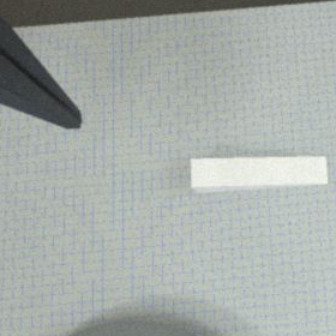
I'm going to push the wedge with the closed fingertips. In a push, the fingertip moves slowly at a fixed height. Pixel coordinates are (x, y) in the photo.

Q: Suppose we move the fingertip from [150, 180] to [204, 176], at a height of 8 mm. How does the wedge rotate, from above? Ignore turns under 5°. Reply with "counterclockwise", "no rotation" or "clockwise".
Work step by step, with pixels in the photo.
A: In the photo, it goes mostly right.
The center of mass is at [245, 174].
The push's line passes through the center of mass.
Pushing right, through the center of mass, slides it with almost no turn.
Answer: no rotation
